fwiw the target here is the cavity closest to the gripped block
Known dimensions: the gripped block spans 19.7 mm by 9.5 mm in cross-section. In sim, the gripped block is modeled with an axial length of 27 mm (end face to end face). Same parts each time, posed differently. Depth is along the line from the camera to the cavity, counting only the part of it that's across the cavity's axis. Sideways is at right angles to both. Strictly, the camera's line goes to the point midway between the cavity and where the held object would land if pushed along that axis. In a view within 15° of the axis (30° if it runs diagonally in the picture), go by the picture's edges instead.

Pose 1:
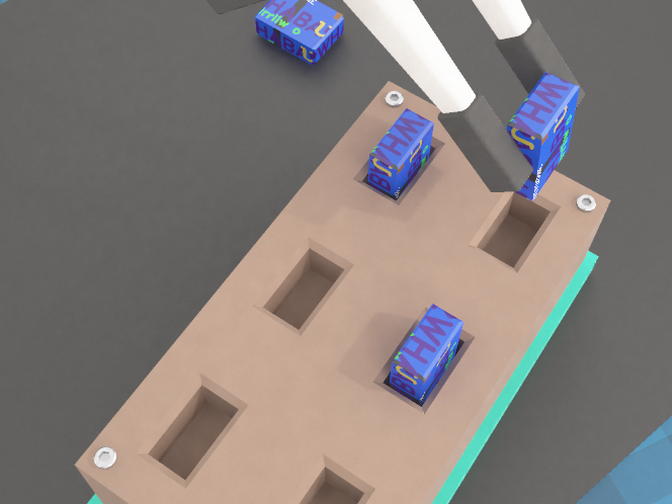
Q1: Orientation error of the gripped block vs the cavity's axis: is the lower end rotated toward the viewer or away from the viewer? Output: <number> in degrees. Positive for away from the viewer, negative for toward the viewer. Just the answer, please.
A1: -2

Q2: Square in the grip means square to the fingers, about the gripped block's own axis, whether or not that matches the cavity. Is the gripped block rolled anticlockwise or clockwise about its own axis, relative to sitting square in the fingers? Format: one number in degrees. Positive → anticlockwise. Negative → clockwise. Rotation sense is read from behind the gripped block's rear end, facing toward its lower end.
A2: 0

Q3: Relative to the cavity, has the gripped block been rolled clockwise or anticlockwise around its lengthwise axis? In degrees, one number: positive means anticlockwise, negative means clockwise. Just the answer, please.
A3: 0

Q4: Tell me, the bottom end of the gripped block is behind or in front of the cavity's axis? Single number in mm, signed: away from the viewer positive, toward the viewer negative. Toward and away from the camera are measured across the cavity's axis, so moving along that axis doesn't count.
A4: 3.4

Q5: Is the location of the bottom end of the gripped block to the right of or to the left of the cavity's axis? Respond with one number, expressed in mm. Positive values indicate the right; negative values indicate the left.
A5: 0.4

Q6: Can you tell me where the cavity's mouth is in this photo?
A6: (515, 225)

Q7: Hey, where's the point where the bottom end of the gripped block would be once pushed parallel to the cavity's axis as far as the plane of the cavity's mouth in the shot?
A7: (519, 216)

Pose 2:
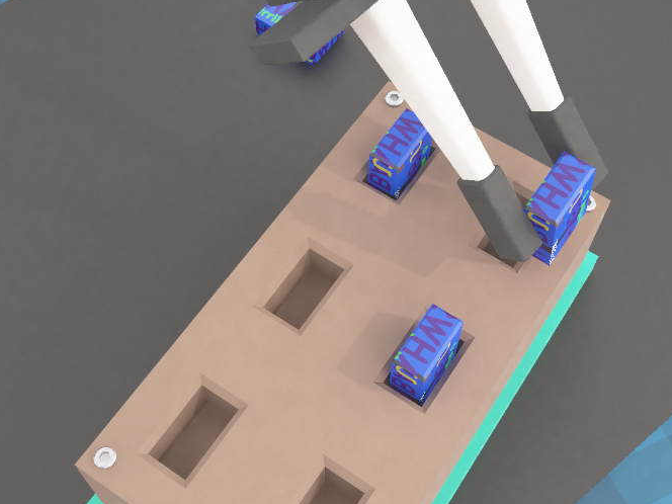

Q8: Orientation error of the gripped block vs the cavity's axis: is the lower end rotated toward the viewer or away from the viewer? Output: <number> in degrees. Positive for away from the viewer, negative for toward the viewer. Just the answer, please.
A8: 7

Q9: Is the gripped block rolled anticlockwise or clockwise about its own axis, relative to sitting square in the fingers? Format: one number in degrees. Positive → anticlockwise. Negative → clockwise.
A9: 6

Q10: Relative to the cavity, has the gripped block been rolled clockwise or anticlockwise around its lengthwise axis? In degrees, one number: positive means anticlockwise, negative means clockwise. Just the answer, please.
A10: -2

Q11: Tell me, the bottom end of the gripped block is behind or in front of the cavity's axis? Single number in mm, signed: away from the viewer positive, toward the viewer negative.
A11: -1.0

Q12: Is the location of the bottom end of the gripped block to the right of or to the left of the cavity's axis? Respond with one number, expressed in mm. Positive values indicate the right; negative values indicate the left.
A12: 10.5

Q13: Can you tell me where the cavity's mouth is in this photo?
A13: (515, 225)

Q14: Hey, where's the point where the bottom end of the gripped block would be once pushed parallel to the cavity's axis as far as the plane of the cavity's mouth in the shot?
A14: (549, 240)

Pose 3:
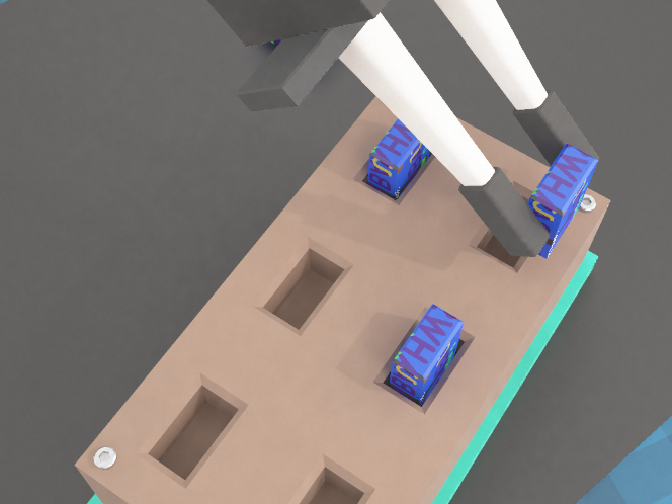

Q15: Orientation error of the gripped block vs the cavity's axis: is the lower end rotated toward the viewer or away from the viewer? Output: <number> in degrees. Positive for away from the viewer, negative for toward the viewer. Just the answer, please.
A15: 3

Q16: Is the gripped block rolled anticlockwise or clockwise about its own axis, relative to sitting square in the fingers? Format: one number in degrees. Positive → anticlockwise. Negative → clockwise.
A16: 0

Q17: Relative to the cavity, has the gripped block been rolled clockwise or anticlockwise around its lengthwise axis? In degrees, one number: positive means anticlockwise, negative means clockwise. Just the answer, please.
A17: 0

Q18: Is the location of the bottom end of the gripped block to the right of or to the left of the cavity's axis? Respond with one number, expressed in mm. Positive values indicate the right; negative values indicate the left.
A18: 8.7

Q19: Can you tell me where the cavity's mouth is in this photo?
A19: (515, 225)

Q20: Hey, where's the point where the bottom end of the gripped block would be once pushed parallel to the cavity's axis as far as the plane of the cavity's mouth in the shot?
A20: (544, 234)

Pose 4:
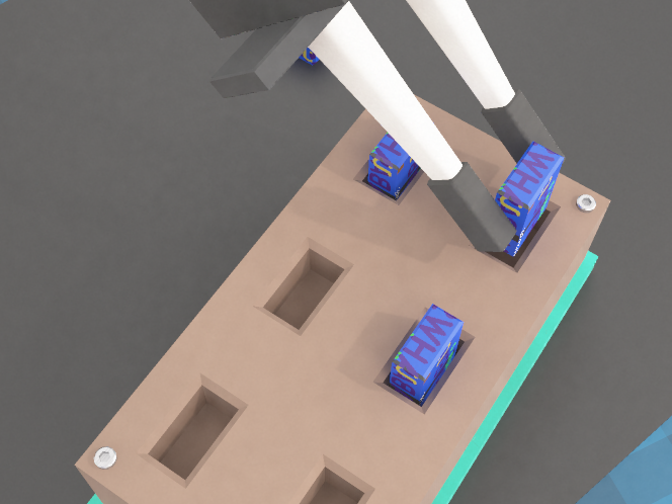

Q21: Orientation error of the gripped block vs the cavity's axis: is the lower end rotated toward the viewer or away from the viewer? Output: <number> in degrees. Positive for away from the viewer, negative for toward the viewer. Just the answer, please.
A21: 0

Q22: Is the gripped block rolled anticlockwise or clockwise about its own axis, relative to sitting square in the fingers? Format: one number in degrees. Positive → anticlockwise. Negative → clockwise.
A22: 0

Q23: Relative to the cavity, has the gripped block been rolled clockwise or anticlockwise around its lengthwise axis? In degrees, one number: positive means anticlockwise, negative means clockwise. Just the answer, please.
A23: 0

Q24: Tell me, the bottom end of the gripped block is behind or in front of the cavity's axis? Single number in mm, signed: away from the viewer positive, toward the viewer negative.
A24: 0.0

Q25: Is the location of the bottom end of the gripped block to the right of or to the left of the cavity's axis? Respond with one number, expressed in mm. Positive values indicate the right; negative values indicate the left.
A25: 0.0

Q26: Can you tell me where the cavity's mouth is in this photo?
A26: (515, 225)

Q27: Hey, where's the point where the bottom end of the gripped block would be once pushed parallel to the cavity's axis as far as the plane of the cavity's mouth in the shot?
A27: (515, 225)

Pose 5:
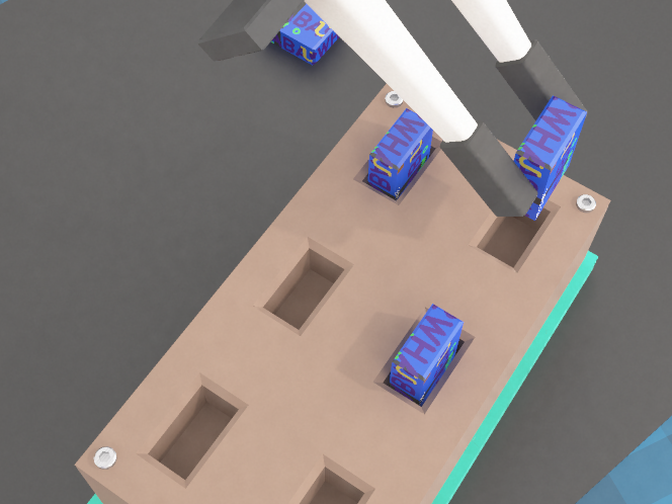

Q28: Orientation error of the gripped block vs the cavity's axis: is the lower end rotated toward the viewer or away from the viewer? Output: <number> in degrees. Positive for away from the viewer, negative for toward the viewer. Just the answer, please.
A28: 3

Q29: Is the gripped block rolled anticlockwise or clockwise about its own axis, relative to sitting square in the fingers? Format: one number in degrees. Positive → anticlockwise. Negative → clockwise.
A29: 0

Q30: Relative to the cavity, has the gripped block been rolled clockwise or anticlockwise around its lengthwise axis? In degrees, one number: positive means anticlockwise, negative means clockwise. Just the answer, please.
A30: 2

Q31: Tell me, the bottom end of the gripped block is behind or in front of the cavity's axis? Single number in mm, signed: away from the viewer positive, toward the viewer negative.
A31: -0.5

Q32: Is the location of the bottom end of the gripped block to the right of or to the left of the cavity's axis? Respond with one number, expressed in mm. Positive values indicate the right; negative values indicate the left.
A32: 2.1

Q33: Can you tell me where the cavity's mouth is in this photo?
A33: (515, 225)

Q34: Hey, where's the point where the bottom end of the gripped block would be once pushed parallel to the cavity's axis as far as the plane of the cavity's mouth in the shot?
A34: (521, 229)

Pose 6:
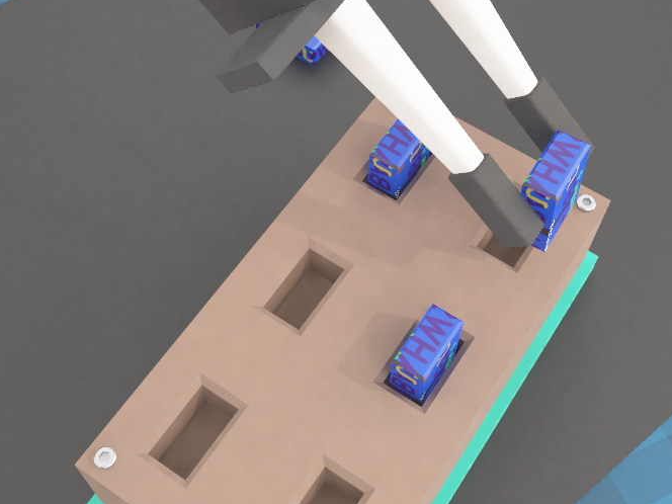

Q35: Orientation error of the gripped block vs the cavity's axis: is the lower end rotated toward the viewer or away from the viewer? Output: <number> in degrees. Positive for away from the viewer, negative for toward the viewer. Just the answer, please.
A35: 0

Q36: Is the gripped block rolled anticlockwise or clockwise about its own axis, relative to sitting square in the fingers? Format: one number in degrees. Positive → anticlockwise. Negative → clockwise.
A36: 2

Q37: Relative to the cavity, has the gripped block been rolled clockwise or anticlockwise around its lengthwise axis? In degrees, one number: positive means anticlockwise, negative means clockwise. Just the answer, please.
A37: 2

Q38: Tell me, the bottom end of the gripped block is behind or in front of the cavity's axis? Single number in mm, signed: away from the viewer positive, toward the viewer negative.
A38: -2.1

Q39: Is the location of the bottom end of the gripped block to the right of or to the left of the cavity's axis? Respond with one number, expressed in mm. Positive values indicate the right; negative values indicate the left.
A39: 7.3

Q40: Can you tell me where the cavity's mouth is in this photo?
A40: (515, 225)

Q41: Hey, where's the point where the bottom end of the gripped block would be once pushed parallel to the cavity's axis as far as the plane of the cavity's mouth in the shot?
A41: (537, 239)

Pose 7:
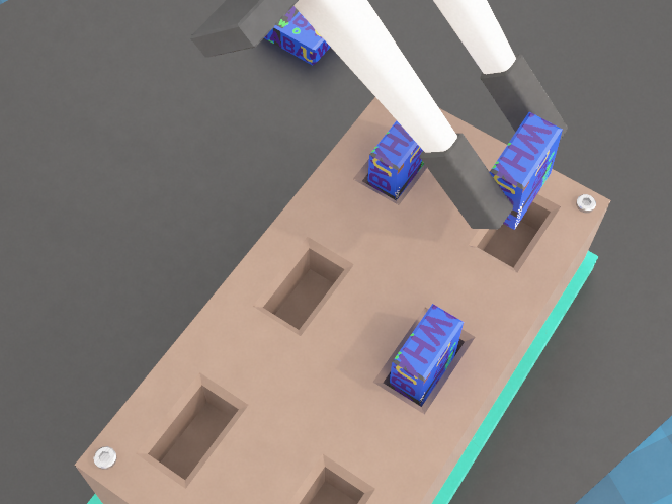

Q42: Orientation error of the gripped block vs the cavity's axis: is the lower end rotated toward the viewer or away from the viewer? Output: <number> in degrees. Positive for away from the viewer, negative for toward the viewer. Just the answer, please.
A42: 8

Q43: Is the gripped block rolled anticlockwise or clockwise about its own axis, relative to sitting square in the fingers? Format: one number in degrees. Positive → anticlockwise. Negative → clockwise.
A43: 0

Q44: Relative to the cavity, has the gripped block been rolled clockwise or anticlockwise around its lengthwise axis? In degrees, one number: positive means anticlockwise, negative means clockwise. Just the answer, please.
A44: 0

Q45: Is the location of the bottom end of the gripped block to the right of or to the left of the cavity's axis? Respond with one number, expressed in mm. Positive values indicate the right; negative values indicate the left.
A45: -2.0

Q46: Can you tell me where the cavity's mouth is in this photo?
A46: (515, 225)

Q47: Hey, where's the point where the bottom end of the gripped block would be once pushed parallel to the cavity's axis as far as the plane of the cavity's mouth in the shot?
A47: (508, 224)

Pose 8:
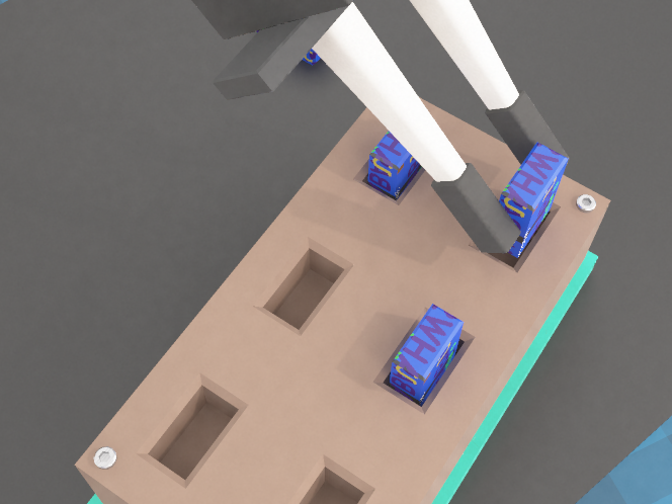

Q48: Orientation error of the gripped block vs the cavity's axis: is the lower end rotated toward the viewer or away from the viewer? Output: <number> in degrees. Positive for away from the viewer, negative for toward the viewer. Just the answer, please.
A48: 0

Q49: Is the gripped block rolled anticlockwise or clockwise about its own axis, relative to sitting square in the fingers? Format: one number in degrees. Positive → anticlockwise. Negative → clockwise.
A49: 0

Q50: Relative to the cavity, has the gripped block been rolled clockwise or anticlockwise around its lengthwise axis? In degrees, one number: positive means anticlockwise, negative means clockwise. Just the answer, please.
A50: 0

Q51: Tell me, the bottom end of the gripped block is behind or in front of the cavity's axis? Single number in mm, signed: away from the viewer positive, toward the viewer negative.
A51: -0.4

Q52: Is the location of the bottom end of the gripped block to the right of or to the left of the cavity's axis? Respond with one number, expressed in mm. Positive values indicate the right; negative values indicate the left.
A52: 1.2

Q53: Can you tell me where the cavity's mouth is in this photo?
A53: (515, 225)

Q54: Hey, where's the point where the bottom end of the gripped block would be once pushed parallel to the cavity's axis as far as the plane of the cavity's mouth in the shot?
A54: (518, 228)
